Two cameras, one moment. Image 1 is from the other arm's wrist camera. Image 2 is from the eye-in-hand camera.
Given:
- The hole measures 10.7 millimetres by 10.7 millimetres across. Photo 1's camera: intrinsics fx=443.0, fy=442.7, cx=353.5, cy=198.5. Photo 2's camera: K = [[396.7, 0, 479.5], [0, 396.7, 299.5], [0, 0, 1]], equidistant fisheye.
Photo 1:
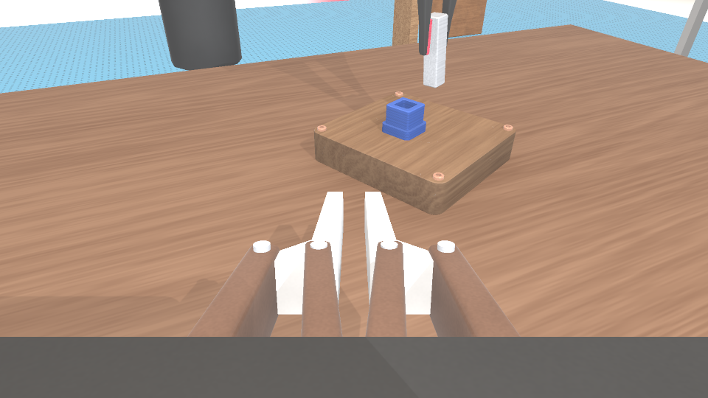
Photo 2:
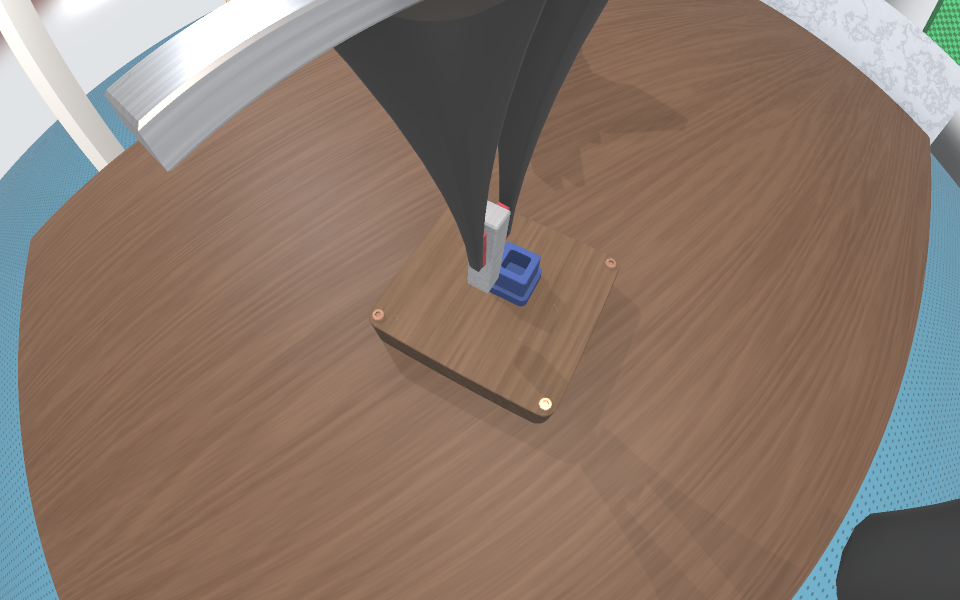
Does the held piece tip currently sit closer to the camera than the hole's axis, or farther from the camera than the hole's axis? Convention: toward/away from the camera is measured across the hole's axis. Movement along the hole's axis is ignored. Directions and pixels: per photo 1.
Farther

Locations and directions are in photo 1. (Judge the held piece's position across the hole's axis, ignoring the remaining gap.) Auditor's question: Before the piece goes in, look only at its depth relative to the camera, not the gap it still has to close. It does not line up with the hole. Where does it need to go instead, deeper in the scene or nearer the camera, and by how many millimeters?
Nearer the camera, 13.2 mm

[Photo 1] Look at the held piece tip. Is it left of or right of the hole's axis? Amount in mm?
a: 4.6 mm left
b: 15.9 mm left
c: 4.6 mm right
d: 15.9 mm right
d

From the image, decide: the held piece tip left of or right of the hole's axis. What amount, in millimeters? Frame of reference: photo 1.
Right, 15.9 mm

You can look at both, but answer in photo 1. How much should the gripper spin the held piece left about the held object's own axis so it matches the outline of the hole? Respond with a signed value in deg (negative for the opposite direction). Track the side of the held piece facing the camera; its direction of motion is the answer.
-1

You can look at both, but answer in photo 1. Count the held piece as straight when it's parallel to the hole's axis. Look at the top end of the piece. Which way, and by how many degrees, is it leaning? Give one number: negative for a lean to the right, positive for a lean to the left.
+4°

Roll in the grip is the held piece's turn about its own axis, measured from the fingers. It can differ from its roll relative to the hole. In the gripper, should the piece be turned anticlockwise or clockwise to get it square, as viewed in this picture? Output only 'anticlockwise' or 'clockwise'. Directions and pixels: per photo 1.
clockwise

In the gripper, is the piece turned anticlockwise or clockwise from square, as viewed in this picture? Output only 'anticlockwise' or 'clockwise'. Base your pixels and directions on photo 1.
anticlockwise

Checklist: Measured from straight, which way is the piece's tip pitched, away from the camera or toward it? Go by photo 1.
The tip is pitched 2° away from the camera.

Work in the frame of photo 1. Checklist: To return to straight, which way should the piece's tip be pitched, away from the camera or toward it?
The tip should be pitched 2° toward the camera.
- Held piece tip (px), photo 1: (433, 84)
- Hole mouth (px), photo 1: (405, 104)
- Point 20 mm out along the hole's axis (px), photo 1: (408, 71)
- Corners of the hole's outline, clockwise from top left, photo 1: (393, 104), (403, 99), (418, 104), (407, 109)
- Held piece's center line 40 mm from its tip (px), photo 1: (436, 16)
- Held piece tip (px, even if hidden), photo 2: (483, 280)
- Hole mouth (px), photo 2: (516, 262)
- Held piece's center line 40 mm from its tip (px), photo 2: (491, 215)
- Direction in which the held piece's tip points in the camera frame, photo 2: [-0.06, 0.49, 0.87]
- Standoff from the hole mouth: 8.7 mm
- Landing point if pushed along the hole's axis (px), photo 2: (482, 290)
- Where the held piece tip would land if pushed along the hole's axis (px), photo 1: (432, 97)

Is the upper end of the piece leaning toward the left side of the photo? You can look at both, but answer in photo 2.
No

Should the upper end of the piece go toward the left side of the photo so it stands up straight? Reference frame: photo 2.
Yes
